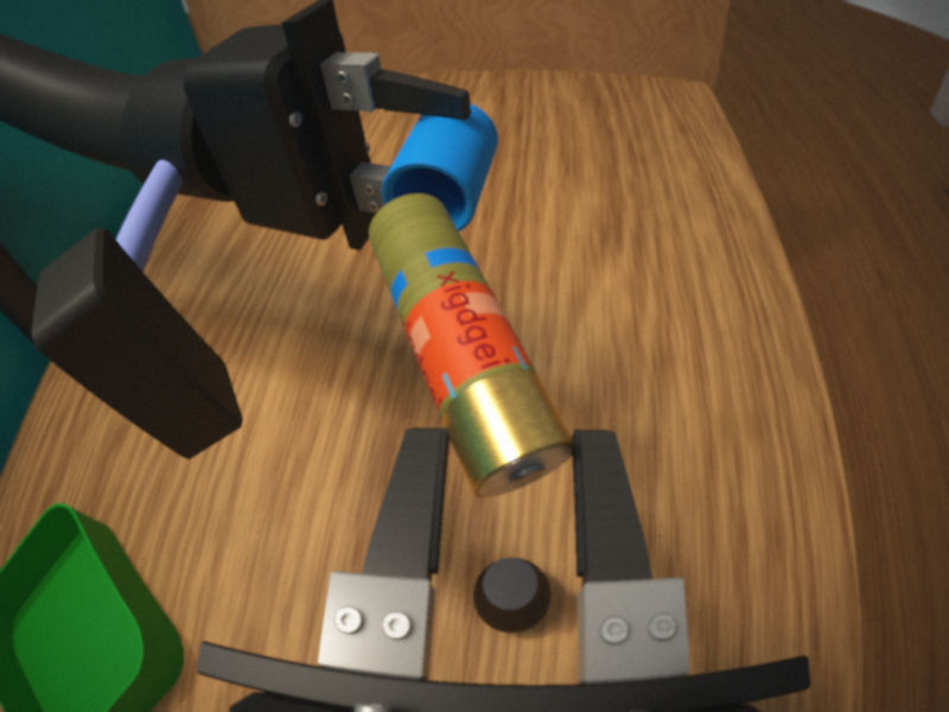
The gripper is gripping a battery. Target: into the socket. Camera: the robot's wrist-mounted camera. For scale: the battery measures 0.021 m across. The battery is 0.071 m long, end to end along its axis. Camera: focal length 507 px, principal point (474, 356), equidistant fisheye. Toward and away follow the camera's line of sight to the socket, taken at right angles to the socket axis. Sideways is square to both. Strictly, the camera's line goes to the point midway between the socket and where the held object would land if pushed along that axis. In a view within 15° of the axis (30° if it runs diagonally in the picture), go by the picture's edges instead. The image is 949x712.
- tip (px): (407, 225)
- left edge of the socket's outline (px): (392, 187)
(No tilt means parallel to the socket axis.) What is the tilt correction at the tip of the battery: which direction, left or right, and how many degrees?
Right, 32°
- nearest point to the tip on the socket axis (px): (410, 240)
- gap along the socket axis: 16.2 mm
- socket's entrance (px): (427, 201)
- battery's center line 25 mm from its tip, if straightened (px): (375, 300)
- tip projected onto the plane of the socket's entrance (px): (425, 186)
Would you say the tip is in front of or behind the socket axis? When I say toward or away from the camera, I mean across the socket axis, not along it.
in front
